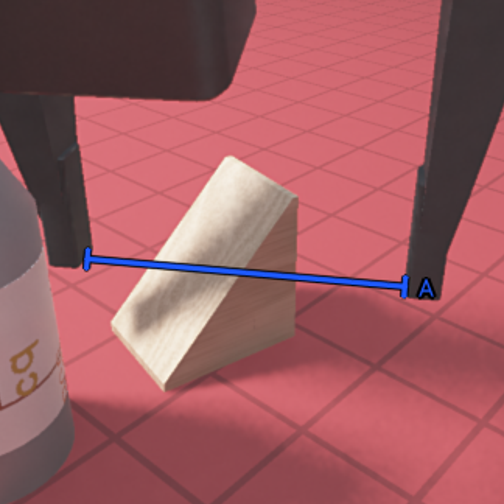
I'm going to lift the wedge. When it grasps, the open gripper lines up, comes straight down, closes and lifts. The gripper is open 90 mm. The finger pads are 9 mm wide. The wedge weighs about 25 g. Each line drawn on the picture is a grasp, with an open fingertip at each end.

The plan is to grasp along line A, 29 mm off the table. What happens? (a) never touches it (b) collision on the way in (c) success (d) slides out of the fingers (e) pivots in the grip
d
